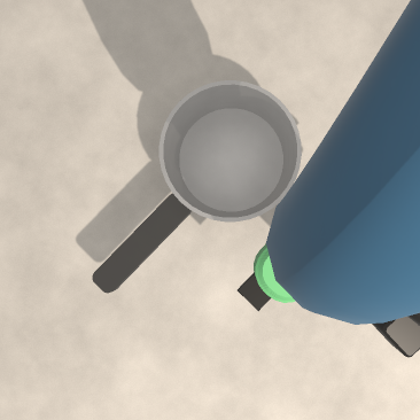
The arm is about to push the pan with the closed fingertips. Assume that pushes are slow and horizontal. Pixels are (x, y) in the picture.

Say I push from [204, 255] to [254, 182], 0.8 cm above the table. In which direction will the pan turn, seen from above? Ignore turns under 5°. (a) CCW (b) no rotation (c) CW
a
